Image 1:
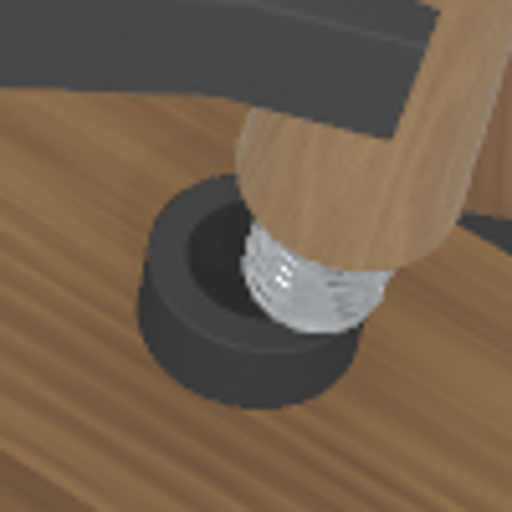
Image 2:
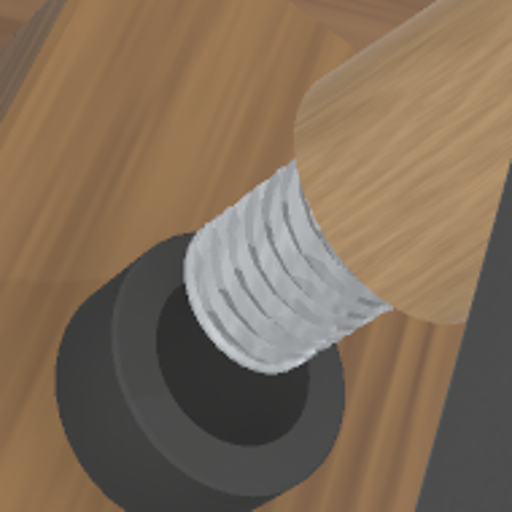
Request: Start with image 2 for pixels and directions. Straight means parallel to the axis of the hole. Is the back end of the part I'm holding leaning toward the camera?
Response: No.
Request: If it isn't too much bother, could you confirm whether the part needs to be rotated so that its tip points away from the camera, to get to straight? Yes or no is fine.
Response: Yes
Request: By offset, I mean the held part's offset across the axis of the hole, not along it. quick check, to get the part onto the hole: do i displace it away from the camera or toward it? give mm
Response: toward the camera, 4.5 mm
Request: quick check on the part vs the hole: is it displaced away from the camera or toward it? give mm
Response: away from the camera, 4.5 mm
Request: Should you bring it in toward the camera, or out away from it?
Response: In toward the camera
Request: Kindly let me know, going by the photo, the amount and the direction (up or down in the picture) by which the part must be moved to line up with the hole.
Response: Down, 3.8 mm
